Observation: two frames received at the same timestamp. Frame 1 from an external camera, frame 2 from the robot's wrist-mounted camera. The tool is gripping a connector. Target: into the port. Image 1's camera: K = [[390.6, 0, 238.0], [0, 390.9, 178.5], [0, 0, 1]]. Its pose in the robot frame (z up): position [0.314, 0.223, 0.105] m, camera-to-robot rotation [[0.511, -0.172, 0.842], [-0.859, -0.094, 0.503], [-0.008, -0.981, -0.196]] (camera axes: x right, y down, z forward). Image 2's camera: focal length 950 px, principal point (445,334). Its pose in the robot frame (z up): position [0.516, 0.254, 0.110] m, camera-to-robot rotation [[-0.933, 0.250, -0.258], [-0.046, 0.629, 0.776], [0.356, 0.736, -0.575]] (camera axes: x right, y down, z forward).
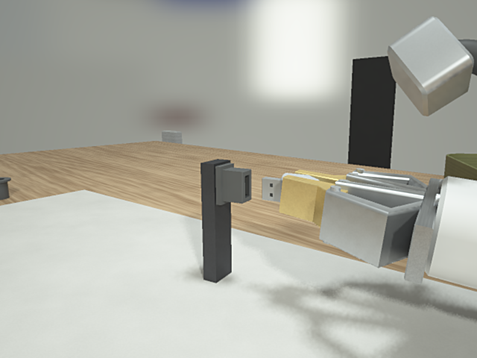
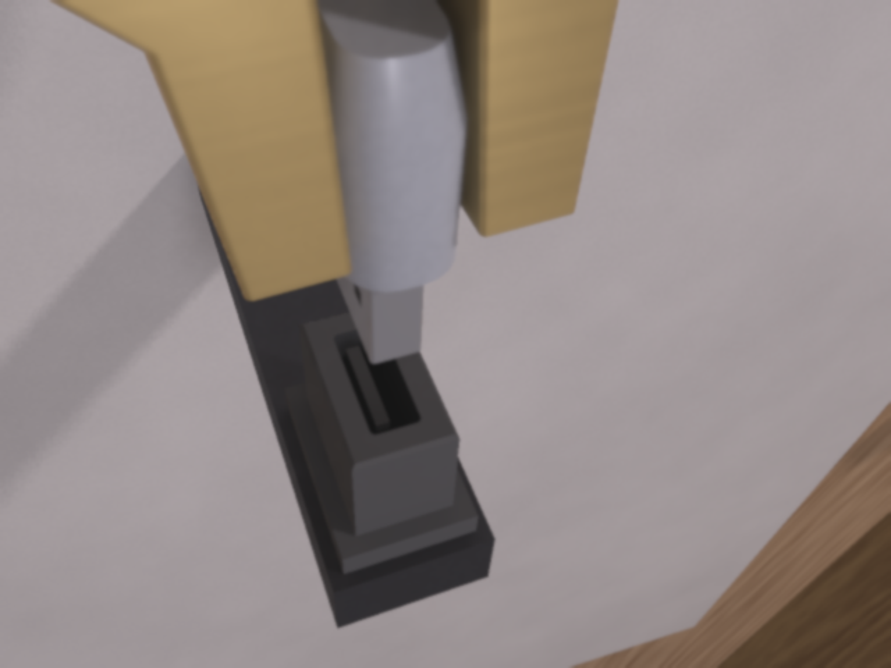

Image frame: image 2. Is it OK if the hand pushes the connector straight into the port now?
Yes. It's lined up and straight, so guide it straight in.
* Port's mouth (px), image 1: (247,186)
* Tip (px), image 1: (263,188)
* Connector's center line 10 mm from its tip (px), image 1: (280,190)
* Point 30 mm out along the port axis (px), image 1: (297,192)
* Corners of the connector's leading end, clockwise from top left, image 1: (261,178), (265,176), (265,198), (261,199)
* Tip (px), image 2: (374,307)
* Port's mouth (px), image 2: (376,377)
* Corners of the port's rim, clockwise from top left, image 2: (332,335), (380,323), (422,421), (371,436)
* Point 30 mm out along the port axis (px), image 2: (371,128)
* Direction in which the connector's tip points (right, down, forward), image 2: [-0.05, 0.63, 0.78]
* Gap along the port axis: 10.3 mm
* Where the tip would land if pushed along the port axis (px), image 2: (376,377)
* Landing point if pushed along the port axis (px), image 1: (247,186)

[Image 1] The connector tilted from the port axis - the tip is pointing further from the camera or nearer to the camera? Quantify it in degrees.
0°
